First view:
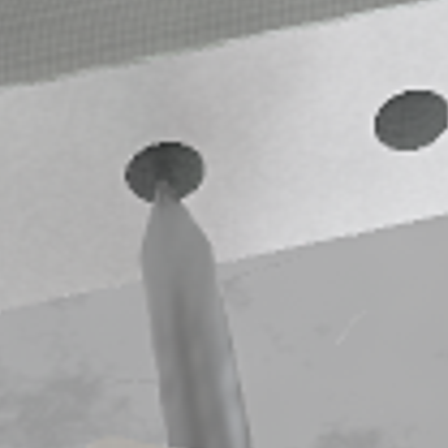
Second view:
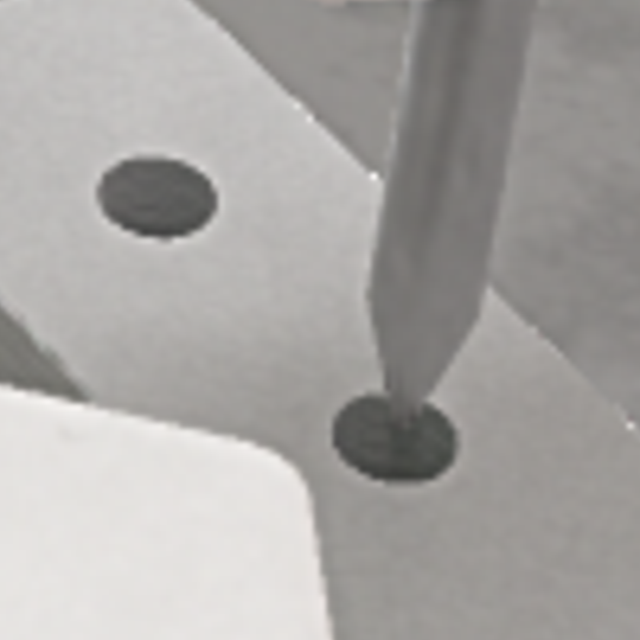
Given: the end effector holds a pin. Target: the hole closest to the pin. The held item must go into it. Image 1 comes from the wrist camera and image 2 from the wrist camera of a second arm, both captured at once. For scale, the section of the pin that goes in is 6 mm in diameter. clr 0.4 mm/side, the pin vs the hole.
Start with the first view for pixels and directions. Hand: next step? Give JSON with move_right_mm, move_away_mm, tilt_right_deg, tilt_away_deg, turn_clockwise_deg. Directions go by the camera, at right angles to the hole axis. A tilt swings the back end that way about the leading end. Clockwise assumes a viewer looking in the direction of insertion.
{"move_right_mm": 0.4, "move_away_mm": 0.0, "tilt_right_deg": 0, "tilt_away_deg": 0, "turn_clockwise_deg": 0}
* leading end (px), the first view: (163, 183)
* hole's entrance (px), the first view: (165, 173)
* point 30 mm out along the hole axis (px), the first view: (215, 446)
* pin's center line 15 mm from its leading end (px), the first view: (185, 310)
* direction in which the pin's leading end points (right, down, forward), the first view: [-0.21, -0.60, 0.78]
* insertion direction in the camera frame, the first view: [-0.21, -0.60, 0.78]
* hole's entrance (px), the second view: (395, 437)
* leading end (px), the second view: (402, 425)
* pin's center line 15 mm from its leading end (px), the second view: (439, 212)
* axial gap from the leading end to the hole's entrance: 1.2 mm
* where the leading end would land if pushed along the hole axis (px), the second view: (399, 442)
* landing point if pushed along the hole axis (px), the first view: (161, 173)
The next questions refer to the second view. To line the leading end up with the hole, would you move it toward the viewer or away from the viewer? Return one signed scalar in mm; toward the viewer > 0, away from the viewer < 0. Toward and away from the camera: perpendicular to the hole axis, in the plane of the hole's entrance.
-0.3
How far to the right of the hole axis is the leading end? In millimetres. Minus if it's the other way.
0.2
